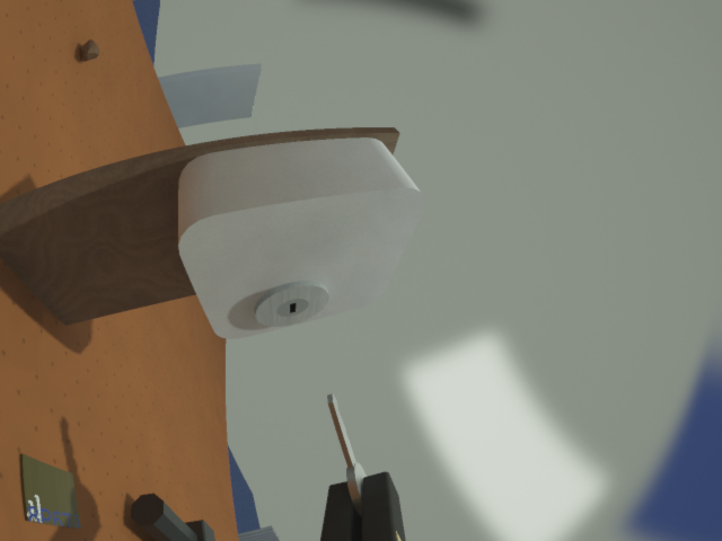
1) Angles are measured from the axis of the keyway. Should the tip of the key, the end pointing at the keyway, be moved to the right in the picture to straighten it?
No

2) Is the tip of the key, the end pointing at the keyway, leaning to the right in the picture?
Yes

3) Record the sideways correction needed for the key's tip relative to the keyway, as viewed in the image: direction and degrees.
Left, 5°

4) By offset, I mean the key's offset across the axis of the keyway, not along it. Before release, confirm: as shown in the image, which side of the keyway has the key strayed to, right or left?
Right

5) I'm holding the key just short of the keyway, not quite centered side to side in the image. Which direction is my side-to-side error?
Rightward.

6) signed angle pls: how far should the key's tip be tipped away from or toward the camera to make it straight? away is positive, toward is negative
+5°

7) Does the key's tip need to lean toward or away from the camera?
It needs to lean away from the camera.
